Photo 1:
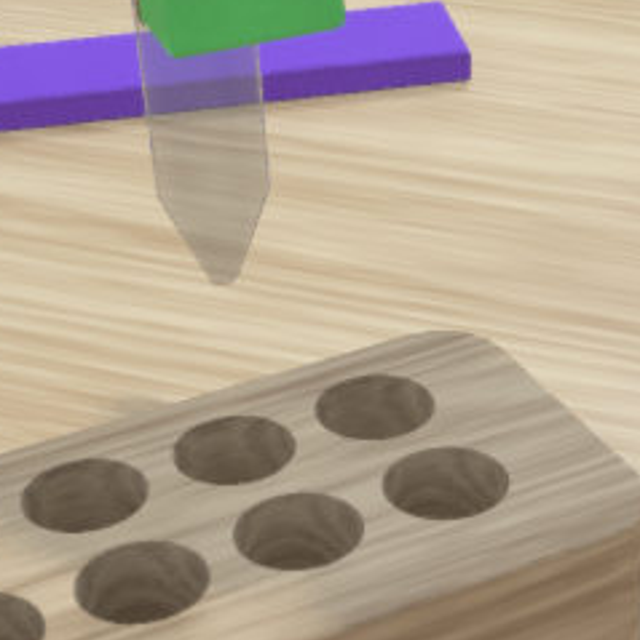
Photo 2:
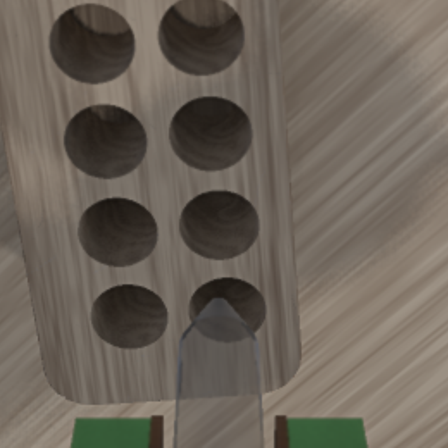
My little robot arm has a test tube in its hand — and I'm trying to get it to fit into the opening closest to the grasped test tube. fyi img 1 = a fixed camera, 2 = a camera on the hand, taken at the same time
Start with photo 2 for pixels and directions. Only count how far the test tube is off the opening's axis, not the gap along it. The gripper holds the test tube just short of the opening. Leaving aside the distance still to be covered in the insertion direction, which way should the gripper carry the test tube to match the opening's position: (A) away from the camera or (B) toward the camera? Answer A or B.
B
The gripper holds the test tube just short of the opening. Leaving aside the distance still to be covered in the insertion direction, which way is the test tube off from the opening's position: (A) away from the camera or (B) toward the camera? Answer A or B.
A
